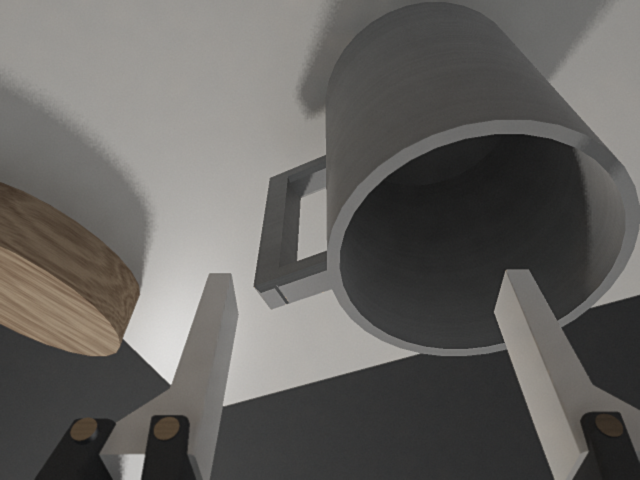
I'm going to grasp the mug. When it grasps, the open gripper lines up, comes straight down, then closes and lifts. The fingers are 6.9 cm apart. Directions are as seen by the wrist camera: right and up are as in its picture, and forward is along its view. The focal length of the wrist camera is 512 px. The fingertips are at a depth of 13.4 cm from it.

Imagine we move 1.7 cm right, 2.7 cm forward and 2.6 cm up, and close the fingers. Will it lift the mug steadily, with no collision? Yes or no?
Yes

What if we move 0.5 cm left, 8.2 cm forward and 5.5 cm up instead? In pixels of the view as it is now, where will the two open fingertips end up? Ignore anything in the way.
[255, 143] and [419, 141]

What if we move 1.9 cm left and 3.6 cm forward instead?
[198, 283] and [405, 280]

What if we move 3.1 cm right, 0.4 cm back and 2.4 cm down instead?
[353, 391] and [627, 389]

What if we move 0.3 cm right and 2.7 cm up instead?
[245, 190] and [509, 187]

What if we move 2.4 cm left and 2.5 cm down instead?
[144, 391] and [407, 388]

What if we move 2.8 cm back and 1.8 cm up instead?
[212, 221] and [547, 217]
